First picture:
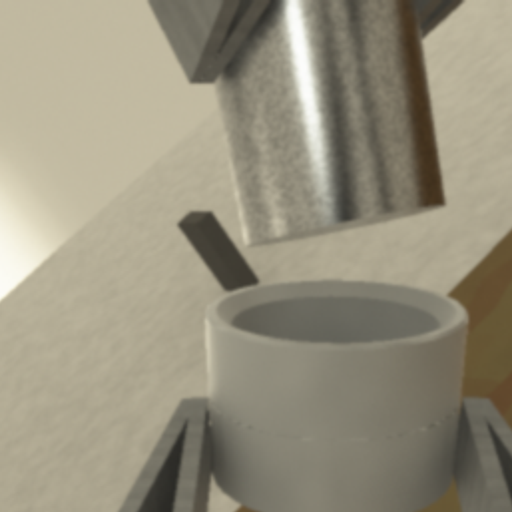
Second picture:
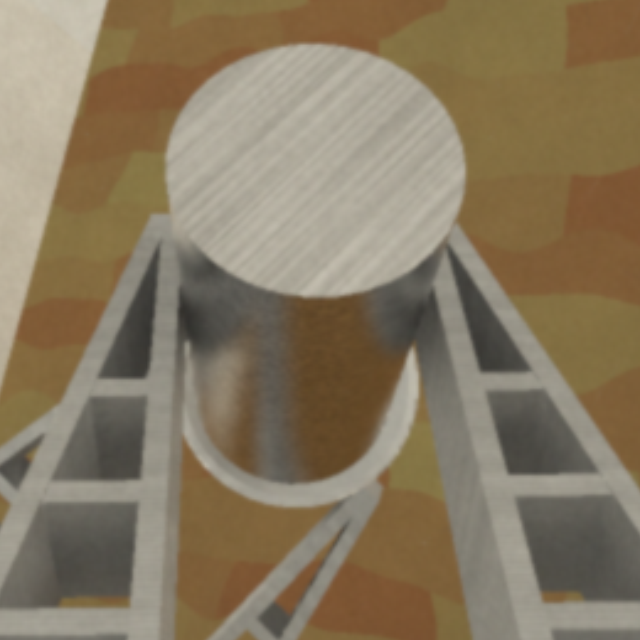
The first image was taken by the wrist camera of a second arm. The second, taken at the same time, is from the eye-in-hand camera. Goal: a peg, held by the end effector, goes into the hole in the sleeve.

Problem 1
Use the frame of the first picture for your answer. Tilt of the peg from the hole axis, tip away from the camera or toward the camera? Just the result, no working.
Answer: Toward
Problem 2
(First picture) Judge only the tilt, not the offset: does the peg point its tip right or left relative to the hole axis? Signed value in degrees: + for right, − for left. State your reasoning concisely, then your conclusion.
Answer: Tip at (344, 226)
20 mm back along its center line: (316, 62)
If it were straight, that would be at (349, 54)
The difference has a component of 33.0 px left
At about 8.27 px/mm, that's 33.0 / 8.27 = 4.0 mm
Its rear end leans asin(4.0 / 20) = 12° that way, so its tip points right
Final answer: 12
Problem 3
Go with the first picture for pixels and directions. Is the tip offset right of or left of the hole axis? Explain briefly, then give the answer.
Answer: Tip at (344, 226), hole at (335, 307)
Gap along the axis ≈ 11.1 mm
Pushed straight in, it lands at (341, 311)
Its miss has a component of 6.5 px right
Scale that way ≈ 7.41 px/mm
Offset = 6.5 / 7.41 = 0.9 mm
Final answer: Right
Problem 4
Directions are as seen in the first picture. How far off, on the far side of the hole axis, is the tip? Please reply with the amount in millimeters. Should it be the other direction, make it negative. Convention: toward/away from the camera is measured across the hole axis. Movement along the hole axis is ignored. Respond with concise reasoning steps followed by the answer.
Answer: Tip at (344, 226), hole at (335, 307)
Gap along the axis ≈ 11.1 mm
Pushed straight in, it lands at (341, 311)
Its miss has a component of 3.8 px toward the camera
Scale that way ≈ 1.94 px/mm
Offset = 3.8 / 1.94 = 2.0 mm
Final answer: -2.0
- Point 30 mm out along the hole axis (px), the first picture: (341, 64)
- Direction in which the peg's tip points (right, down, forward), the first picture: [0.19, 0.96, 0.21]
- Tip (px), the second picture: (292, 390)
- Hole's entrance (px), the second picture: (295, 383)
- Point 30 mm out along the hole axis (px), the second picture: (303, 360)
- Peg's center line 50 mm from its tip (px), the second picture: (312, 189)
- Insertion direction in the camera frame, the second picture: [0.04, 0.14, 0.99]
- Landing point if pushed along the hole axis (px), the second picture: (290, 396)
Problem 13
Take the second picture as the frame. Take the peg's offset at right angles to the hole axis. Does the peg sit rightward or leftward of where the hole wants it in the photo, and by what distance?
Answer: Leftward, 0.8 mm
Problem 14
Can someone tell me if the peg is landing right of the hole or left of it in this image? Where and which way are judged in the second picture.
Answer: It's landing left of it.
